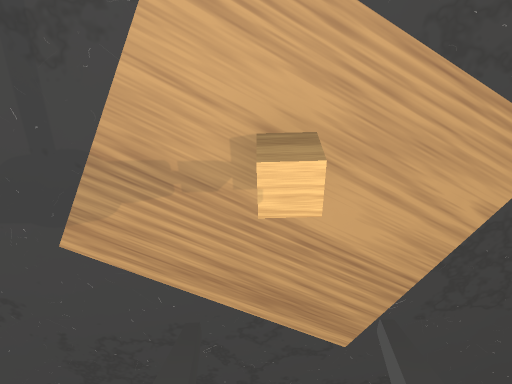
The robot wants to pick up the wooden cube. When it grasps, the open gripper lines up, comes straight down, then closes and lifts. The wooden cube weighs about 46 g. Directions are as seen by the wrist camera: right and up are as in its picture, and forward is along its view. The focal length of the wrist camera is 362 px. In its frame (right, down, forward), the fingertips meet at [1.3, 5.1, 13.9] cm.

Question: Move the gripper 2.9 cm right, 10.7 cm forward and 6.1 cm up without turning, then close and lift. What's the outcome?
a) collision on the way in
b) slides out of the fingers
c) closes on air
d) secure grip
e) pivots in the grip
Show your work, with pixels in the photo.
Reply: Open fingertips: [266, 178] and [367, 176]
Their height above the table: 2.4 cm
Way in: a finger hits the wooden cube at [267, 197].
Answer: a

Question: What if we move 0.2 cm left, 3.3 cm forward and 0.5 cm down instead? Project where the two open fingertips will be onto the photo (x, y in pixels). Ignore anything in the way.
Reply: [206, 312] and [349, 310]

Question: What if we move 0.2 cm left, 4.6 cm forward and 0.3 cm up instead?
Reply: [210, 287] and [343, 284]

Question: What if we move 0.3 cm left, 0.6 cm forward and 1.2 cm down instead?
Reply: [196, 353] and [366, 350]
